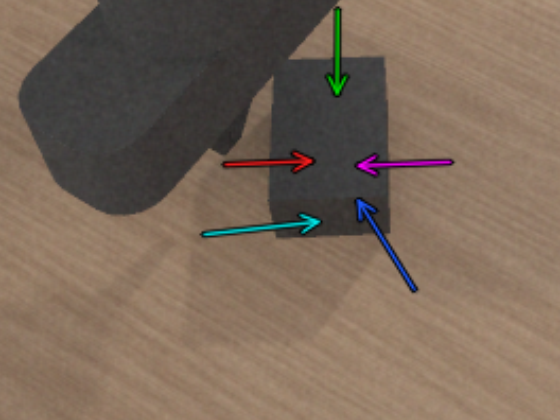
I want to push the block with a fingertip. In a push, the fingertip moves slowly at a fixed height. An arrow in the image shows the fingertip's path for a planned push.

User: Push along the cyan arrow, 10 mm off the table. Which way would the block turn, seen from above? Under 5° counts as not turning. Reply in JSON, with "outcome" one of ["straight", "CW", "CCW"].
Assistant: {"outcome": "CCW"}
